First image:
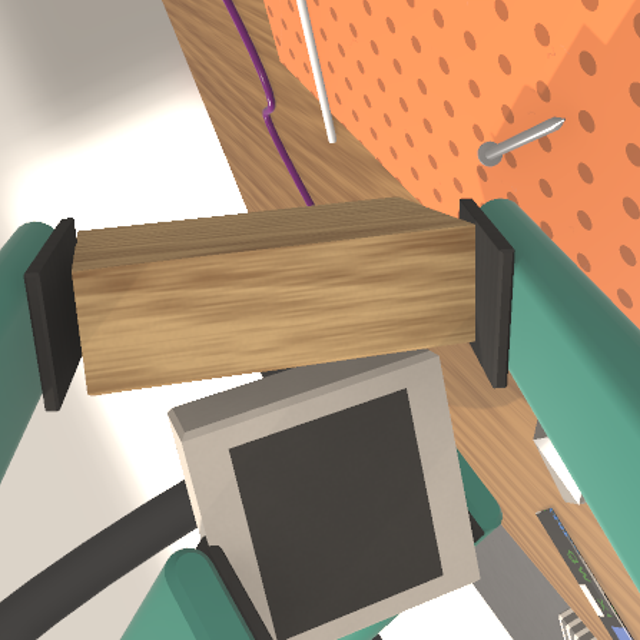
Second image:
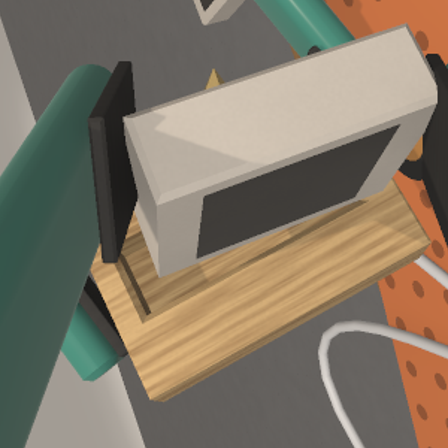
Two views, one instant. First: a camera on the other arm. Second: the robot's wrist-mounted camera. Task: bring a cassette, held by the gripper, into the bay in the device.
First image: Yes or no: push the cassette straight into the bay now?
No. Tilt the cassette's tail end 8.1 deg to the left, pivoting on its leading end. Roll it 5.4 deg anticlockwise, as seen from its tail end. Shift the cassette 6 mm to the left and 1 mm nearer to the camera. Then push it straight in.

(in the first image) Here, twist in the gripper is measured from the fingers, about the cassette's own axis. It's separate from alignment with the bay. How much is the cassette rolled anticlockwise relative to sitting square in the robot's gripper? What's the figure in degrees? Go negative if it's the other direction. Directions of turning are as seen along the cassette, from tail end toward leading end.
21.7

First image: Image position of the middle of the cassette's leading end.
[300, 379]

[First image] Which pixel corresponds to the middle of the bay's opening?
[267, 343]

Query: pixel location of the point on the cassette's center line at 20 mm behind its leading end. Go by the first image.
[322, 475]

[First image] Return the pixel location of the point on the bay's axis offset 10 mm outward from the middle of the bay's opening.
[271, 395]

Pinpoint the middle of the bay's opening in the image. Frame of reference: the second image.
[237, 221]

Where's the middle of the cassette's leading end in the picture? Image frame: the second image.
[260, 201]

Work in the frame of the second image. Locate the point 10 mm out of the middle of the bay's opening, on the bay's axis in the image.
[234, 210]

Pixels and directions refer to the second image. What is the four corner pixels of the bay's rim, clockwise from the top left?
[112, 244], [322, 134], [360, 198], [145, 314]

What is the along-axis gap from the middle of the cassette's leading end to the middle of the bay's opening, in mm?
8

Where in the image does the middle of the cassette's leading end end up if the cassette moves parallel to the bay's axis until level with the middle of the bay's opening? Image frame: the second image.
[261, 209]

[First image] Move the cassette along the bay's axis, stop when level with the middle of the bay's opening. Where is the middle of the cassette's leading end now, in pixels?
[297, 338]

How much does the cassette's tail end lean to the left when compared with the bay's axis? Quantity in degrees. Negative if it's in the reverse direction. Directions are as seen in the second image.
-7.1

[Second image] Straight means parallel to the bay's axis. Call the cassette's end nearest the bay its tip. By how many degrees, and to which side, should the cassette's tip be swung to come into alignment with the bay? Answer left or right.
7.1 degrees, right

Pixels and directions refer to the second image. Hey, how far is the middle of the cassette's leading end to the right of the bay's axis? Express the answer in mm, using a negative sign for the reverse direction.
5

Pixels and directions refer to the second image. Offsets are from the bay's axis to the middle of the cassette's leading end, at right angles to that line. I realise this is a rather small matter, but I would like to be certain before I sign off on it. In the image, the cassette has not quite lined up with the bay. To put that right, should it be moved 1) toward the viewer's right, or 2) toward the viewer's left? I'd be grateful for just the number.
2
